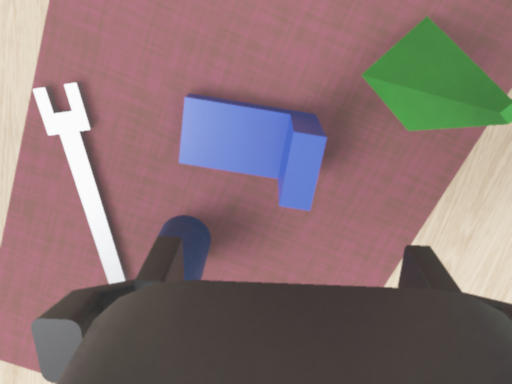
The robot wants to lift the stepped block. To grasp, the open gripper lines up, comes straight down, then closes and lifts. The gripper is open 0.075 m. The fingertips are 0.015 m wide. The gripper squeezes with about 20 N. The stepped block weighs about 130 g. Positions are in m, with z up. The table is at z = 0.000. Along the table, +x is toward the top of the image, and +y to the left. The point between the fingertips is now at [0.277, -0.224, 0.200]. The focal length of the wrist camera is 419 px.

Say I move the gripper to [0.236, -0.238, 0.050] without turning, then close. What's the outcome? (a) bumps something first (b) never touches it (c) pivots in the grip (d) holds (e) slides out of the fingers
d
